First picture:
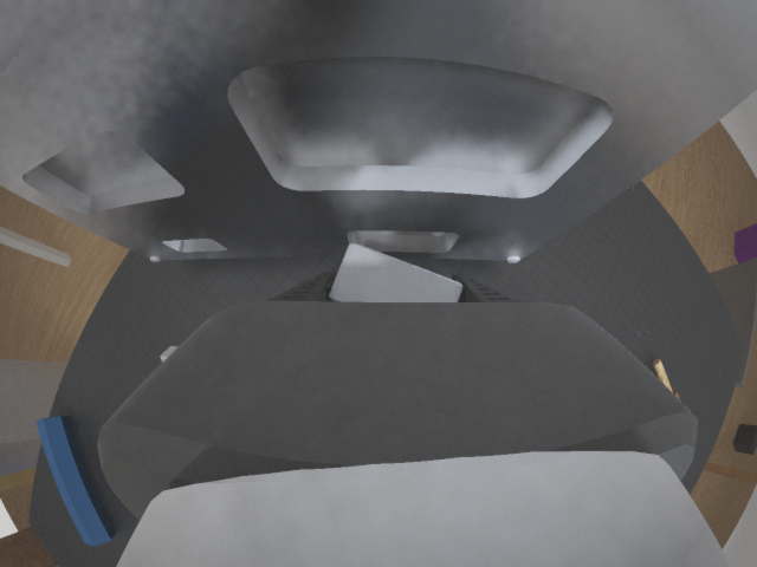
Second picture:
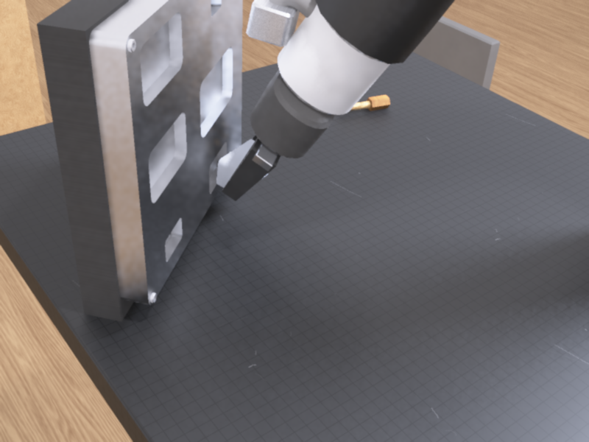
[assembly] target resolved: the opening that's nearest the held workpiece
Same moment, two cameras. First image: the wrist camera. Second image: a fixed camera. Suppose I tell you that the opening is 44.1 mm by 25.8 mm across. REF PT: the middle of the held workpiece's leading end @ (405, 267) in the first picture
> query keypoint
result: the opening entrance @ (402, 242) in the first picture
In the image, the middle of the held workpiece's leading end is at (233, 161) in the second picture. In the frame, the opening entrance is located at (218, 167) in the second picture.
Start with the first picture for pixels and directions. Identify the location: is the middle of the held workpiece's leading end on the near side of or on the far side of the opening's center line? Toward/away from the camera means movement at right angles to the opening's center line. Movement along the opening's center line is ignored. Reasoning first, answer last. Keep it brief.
The first picture: leading end at (405, 267), opening at (402, 242)
The second picture: leading end at (233, 161), opening at (218, 167)
Let g be the gap along the axis, d the offset away from the first picture's camera, and s the offset to the right in the first picture
s ≈ 1.1 mm
In the first picture it looks 9.4 mm out along the axis: 0.94 g + 0.33 d = 9.4
In the second picture it looks -6.8 mm across the axis (down is positive): 0.78 d - 0.63 s = -6.8
Solving: g = 12.7 mm, d = -7.8 mm
=> Near side

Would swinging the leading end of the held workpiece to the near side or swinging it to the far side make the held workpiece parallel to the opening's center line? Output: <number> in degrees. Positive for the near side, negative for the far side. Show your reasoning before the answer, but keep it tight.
If it were straight, the held workpiece would be seen about 76° from end-on
It's seen about 81° from end-on
Its back end leans 81 - 76 = 5° to the far side, so its leading end points to the near side
=> -5

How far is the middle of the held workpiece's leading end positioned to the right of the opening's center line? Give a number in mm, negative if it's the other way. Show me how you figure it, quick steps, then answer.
Leading end at (405, 267), opening at (402, 242)
Gap along the axis ≈ 12.6 mm
Pushed straight in, it lands at (405, 235)
Its miss has a component of 2.8 px right
Scale that way ≈ 2.5 px/mm
Offset = 2.8 / 2.5 = 1.1 mm
=> +1.1

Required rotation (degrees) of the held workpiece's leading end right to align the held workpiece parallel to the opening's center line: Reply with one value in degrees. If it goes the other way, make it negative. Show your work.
Leading end at (405, 267)
10 mm back along its center line: (396, 292)
If it were straight, that would be at (405, 293)
The difference has a component of 9.6 px left
At about 2.69 px/mm, that's 9.6 / 2.69 = 3.6 mm
Its back end leans asin(3.6 / 10) = 21° that way, so its leading end points right
=> -21

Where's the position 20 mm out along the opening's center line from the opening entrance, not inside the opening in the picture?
(402, 290)

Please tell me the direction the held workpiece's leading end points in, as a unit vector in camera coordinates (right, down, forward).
[0.36, -0.93, 0.06]

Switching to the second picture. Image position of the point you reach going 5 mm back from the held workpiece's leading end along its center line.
(239, 163)

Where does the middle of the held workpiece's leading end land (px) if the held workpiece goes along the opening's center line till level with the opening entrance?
(218, 158)

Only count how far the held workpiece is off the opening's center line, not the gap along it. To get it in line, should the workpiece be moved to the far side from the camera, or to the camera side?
To the far side from the camera, 3.9 mm.
